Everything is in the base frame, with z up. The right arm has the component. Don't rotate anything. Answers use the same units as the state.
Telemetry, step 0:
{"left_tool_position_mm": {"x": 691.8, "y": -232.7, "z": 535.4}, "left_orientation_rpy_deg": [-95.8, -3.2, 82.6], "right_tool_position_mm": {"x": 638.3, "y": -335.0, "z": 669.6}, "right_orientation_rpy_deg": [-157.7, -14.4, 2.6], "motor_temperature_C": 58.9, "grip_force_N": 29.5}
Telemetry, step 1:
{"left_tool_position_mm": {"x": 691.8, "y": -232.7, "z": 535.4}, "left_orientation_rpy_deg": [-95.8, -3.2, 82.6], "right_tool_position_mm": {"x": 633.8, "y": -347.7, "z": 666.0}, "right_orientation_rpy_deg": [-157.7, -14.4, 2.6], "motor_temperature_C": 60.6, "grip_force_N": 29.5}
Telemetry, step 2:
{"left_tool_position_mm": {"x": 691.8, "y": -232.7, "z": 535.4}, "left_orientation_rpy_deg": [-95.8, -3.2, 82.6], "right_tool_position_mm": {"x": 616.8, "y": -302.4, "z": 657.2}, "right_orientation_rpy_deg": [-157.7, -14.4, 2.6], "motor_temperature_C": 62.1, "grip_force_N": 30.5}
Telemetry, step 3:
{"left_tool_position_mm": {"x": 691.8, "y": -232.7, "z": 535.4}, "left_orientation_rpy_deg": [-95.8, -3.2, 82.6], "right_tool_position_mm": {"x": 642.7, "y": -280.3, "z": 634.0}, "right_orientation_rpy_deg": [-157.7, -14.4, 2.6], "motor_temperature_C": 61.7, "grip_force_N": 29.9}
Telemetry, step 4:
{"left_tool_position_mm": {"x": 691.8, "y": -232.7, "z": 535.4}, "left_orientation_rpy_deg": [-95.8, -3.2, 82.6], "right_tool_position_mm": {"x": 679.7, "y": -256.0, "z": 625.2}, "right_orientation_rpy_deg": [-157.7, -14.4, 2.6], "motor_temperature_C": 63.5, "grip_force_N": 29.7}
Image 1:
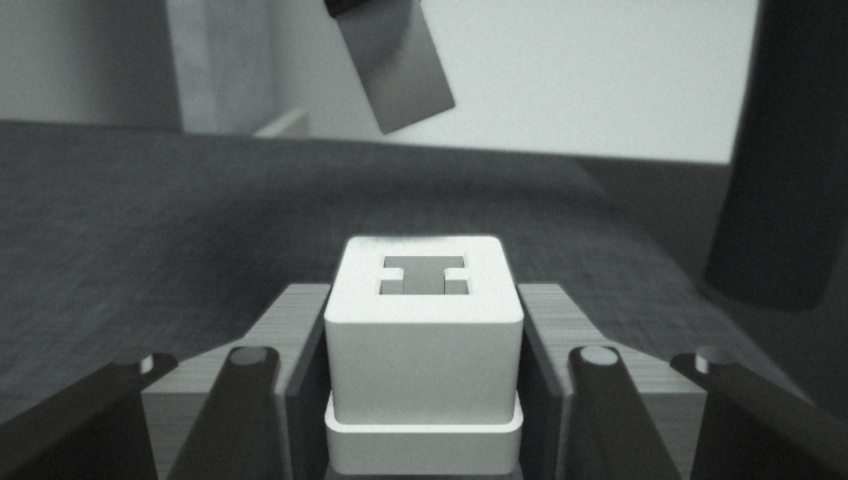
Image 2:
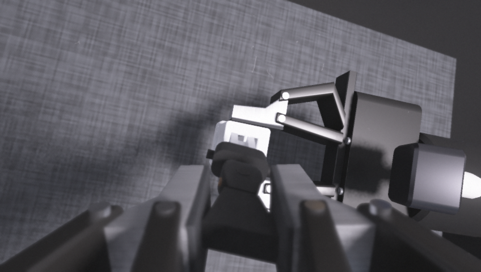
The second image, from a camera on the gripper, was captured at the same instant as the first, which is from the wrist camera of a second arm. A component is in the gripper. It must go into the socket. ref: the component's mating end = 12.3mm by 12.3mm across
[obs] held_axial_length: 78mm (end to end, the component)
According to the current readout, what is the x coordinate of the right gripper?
679.7 mm
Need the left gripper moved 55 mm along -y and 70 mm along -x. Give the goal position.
{"x": 621.8, "y": -287.7, "z": 535.4}
